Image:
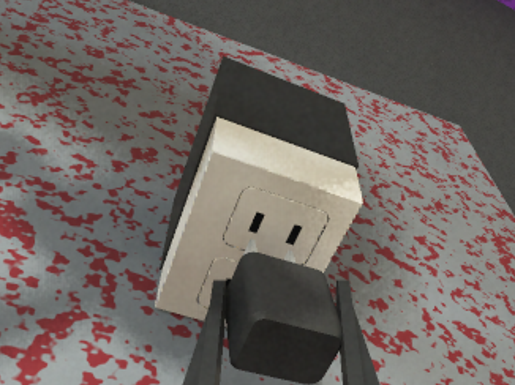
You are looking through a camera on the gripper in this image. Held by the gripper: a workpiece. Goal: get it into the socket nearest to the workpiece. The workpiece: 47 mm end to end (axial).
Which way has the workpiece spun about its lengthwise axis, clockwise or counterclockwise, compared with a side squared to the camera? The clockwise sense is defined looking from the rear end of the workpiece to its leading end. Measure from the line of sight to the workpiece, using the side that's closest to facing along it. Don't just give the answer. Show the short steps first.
Across its leading end, its midline runs from (246, 246) to (288, 258)
Square to the camera, that would run from (245, 257) to (290, 248)
So it's rolled about 32° clockwise
So: clockwise

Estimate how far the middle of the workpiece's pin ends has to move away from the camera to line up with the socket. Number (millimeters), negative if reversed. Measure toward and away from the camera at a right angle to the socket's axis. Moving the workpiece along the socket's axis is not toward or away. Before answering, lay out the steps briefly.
Leading end at (267, 252), socket at (275, 228)
Gap along the axis ≈ 6.4 mm
Pushed straight in, it lands at (267, 240)
Its miss has a component of 11.7 px farther from the camera
Scale that way ≈ 2.6 px/mm
Offset = 11.7 / 2.6 = 4.5 mm
So: -4.5

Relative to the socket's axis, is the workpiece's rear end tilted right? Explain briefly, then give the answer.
Leading end at (267, 252)
30 mm back along its center line: (279, 311)
If it were straight, that would be at (268, 317)
The difference has a component of 11.6 px right
At about 3.63 px/mm, that's 11.6 / 3.63 = 3.2 mm
Its rear end leans asin(3.2 / 30) = 6° that way, so its leading end points left
So: yes

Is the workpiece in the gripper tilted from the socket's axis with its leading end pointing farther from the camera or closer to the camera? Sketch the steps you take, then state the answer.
Leading end at (267, 252)
30 mm back along its center line: (279, 311)
If it were straight, that would be at (268, 317)
The difference has a component of 5.2 px closer to the camera
At about 2.7 px/mm, that's 5.2 / 2.7 = 1.9 mm
Its rear end leans asin(1.9 / 30) = 4° that way, so its leading end points farther from the camera
So: farther

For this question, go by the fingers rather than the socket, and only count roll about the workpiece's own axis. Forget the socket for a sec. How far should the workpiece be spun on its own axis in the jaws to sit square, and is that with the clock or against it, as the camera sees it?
23 degrees against the clock
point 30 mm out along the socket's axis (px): (276, 289)
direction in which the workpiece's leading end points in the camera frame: [-0.13, -0.60, 0.79]
